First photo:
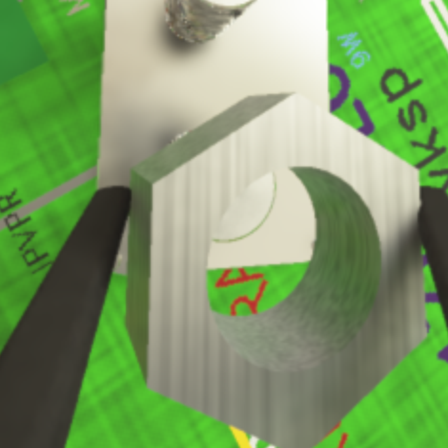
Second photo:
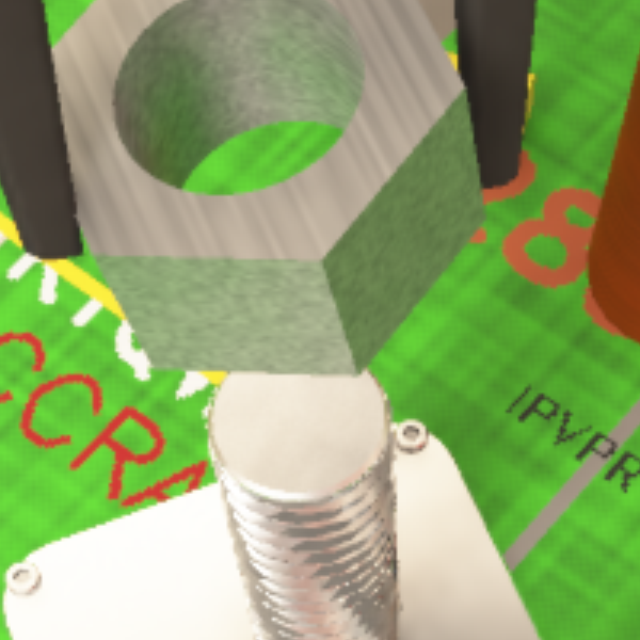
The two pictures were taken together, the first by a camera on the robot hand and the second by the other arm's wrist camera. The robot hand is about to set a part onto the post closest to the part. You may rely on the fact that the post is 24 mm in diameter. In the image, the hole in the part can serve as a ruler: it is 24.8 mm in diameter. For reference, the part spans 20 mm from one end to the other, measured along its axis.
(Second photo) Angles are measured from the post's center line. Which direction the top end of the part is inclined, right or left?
It is inclined to the left.
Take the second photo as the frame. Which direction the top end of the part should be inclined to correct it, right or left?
It should be inclined to the right.
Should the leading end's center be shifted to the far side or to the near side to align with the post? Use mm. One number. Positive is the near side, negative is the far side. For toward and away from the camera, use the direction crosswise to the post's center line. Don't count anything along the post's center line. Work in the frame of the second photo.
3.6
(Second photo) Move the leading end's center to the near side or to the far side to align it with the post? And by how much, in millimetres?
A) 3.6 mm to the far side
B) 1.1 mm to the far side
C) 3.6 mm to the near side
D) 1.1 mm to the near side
C
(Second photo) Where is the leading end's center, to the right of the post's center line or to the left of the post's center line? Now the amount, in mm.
1.3 mm right
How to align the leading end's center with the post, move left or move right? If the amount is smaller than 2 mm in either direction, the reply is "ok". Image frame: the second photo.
ok
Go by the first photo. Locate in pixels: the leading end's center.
(247, 233)
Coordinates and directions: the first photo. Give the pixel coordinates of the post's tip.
(227, 188)
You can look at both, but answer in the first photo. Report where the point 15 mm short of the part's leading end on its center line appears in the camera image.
(283, 255)
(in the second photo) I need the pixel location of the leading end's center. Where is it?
(282, 217)
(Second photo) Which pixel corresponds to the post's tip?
(298, 416)
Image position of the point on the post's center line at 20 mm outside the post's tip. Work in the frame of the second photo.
(284, 320)
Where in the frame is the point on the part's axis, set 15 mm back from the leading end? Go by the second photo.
(250, 123)
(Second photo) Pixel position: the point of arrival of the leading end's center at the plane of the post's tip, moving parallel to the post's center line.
(305, 391)
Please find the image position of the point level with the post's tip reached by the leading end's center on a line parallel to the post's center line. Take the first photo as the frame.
(217, 203)
